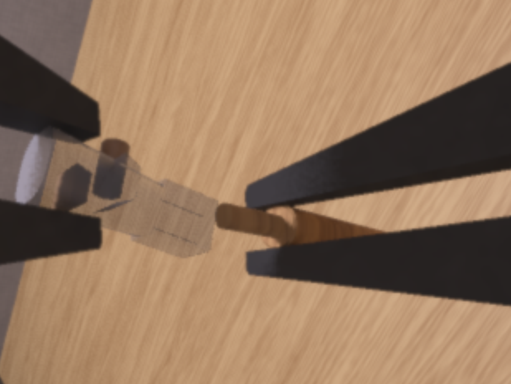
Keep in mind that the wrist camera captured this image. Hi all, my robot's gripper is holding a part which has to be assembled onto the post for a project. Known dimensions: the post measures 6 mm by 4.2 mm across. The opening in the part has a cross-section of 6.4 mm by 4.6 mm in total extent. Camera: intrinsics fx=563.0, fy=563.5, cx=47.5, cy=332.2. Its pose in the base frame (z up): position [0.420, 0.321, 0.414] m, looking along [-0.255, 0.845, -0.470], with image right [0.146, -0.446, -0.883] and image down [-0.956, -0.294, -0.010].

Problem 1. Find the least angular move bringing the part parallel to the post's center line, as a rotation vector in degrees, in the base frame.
[19, -9, -3]
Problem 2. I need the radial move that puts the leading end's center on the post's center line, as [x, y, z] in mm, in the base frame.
[4.1, -1.5, -0.5]
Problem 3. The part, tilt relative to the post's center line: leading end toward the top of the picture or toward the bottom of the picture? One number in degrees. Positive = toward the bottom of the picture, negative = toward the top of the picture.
+9
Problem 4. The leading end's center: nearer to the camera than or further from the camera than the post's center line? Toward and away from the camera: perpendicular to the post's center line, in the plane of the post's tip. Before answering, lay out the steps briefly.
Leading end at (199, 230), post at (223, 215)
Gap along the axis ≈ 5.4 mm
Pushed straight on, it lands at (213, 232)
Its miss has a component of 5.8 px further from the camera
Scale that way ≈ 3.71 px/mm
Offset = 5.8 / 3.71 = 1.6 mm
So: Further
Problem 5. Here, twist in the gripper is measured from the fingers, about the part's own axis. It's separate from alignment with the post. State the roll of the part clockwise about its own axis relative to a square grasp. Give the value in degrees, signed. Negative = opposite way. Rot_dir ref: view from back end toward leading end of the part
-2
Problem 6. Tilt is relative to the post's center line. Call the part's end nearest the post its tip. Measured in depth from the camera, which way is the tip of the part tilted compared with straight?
Toward the camera
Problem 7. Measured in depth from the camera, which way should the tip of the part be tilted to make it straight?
Away from the camera
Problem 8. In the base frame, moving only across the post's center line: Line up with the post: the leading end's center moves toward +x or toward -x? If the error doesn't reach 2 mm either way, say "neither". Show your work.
Move toward the bottom of the picture ≈ -4.1 mm, along [-1.00, 0.00, 0.04]
Move further from the camera ≈ -1.6 mm, along [0.01, 0.98, 0.22]
x: -4.1 × -1.0 + -1.6 × 0.01 = 4.1 mm
So: +x
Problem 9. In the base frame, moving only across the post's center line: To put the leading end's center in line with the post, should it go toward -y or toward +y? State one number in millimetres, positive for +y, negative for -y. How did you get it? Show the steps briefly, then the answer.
Move toward the bottom of the picture ≈ -4.1 mm, along [-1.00, 0.00, 0.04]
Move further from the camera ≈ -1.6 mm, along [0.01, 0.98, 0.22]
y: -4.1 × 0.0 + -1.6 × 0.98 = -1.6 mm
So: -1.6
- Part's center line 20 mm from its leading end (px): (126, 202)
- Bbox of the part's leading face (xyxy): [180, 199, 219, 259]
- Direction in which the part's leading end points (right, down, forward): [0.88, 0.23, 0.41]
